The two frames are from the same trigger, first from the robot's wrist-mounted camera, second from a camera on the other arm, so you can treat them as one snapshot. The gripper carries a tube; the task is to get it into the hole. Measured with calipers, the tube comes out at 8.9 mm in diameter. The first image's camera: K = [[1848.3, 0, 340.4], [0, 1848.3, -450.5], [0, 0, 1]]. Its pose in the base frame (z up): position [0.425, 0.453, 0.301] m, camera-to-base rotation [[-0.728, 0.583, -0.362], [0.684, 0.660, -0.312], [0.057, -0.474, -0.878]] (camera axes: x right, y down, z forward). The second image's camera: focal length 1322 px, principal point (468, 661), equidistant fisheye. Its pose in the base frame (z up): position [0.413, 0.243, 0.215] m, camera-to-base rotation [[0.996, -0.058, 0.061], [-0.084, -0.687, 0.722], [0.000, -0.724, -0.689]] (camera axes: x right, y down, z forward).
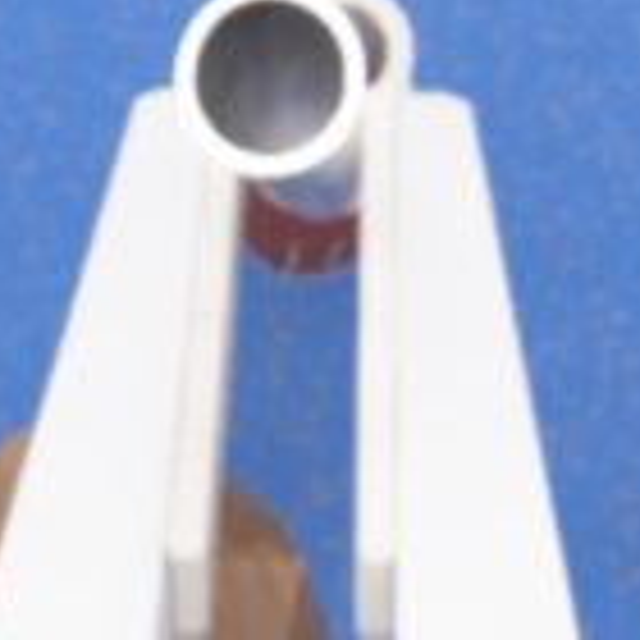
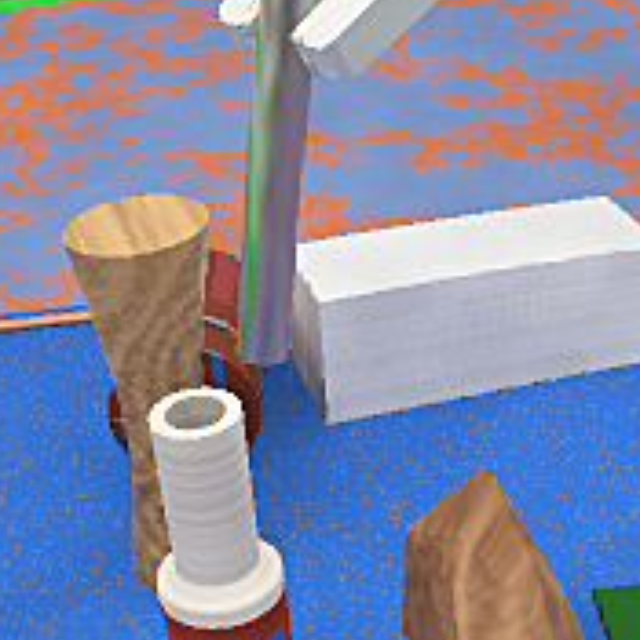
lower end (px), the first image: (319, 173)
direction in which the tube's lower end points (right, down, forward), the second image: [-0.13, 0.76, 0.64]
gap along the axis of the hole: 5.6 mm
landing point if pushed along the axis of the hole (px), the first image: (317, 183)
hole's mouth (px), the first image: (341, 49)
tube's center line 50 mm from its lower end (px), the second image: (283, 63)
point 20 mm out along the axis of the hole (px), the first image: (352, 1)
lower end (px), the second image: (262, 352)
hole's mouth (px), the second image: (195, 412)
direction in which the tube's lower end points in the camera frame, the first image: [0.01, 0.36, 0.93]
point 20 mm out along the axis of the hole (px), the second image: (180, 306)
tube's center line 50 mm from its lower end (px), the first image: (304, 144)
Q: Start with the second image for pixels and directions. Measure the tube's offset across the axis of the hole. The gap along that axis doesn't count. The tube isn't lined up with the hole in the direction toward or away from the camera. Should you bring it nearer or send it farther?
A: Nearer
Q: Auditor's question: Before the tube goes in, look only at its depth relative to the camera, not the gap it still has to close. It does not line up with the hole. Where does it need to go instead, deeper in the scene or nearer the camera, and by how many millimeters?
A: Nearer the camera, 6.9 mm
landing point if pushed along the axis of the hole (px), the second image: (265, 381)
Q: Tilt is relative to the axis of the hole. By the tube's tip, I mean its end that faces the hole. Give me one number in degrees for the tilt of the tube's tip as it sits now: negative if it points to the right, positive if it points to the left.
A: +8°
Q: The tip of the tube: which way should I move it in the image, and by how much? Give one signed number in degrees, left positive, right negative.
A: -8°
